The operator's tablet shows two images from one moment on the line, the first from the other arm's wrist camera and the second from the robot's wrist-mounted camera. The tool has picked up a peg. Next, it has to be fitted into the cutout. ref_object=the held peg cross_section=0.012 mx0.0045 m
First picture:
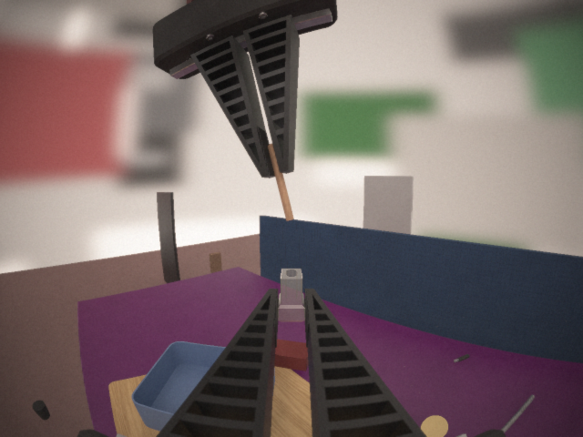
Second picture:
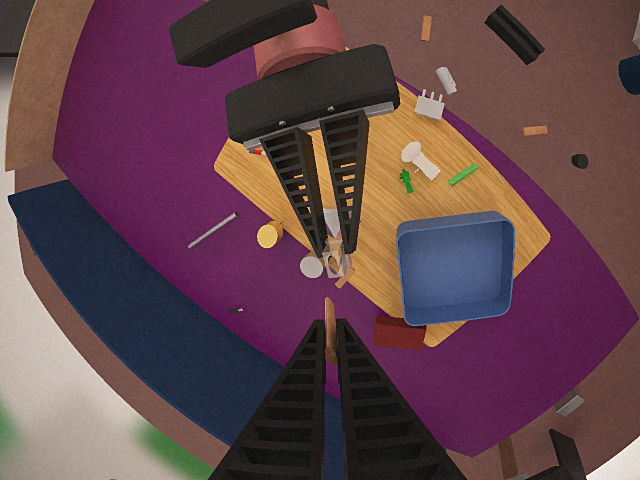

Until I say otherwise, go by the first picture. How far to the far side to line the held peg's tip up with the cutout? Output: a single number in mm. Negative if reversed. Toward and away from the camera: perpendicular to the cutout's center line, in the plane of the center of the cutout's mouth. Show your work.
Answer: The first picture: tip at [290, 219], cutout at [291, 272]
The second picture: tip at [329, 305], cutout at [333, 265]
Let g be the gap along the axis, d the offset away from the first picture's camera, and s the offset to the right in the first picture
s ≈ -0.7 mm
In the first picture it looks 29.4 mm out along the axis: 0.96 g + 0.28 d = 29.4
In the second picture it looks 7.7 mm across the axis (right is positive): 0.58 d - 0.82 s = 7.7
Solving: g = 27.0 mm, d = 12.3 mm
Answer: -12.3
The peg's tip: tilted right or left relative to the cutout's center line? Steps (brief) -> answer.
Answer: Tip at [290, 219]
30 mm back along its center line: [277, 166]
If it were straight, that would be at [290, 165]
The difference has a component of 13.1 px left
At about 1.81 px/mm, that's 13.1 / 1.81 = 7.2 mm
Its back end leans asin(7.2 / 30) = 14° that way, so its tip points right
Answer: right
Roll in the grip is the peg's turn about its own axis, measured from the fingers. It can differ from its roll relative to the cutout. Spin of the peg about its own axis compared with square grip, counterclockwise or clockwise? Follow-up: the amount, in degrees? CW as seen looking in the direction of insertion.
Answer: 15° counterclockwise
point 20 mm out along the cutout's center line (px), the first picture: [291, 235]
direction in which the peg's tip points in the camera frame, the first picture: [0.24, 0.97, 0.07]
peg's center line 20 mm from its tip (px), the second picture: [330, 326]
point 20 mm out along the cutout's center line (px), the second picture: [326, 280]
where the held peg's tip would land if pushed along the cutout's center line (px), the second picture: [338, 281]
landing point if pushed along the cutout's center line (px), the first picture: [290, 266]
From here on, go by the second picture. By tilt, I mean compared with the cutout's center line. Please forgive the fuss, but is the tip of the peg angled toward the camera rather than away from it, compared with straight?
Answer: No
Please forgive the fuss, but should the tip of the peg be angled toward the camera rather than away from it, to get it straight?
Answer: Yes
